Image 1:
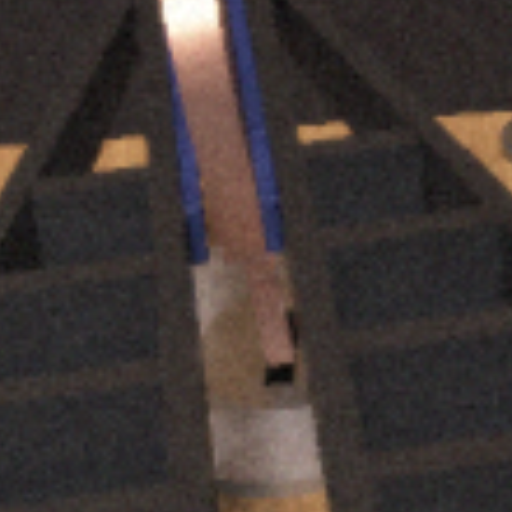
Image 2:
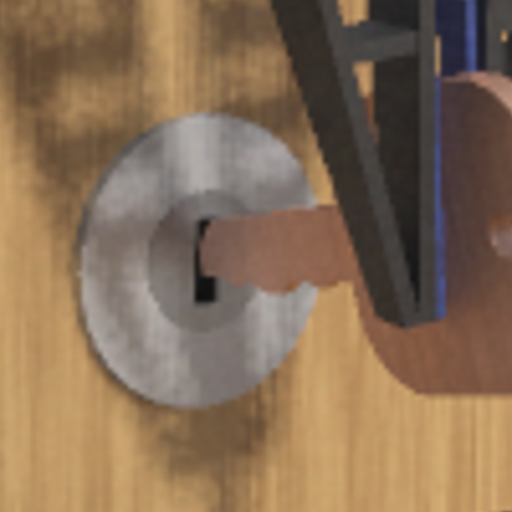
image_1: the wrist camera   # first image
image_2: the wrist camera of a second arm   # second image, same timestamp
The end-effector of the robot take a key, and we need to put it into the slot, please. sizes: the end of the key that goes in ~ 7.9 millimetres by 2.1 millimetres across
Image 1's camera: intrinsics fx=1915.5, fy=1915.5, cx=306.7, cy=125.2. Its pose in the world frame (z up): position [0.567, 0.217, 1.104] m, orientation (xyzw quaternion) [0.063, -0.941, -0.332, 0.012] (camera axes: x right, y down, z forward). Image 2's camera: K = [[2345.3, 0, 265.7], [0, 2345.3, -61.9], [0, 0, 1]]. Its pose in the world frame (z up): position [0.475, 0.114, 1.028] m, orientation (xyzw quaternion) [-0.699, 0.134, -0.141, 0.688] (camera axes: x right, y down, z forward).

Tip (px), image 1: (279, 344)
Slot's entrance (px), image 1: (281, 347)
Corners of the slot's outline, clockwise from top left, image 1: (267, 312), (298, 310), (295, 384), (263, 385)
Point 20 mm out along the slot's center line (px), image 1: (251, 159)
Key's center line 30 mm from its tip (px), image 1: (221, 102)
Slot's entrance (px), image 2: (206, 261)
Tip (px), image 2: (209, 260)
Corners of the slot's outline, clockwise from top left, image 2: (195, 219), (217, 217), (216, 302), (194, 305)
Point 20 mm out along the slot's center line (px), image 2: (329, 289)
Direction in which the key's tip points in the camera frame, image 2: [-0.59, 0.16, 0.79]
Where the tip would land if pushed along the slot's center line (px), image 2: (206, 260)
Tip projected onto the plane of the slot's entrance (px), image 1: (280, 348)
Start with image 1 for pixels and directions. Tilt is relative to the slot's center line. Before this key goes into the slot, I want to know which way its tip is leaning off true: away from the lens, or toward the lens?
Away from the lens
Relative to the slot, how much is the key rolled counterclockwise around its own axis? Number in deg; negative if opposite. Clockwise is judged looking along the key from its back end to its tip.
8
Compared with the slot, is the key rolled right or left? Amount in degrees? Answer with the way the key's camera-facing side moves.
Right, 8°
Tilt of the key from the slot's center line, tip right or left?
Right
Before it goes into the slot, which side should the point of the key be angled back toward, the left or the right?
It should be angled back toward the left.
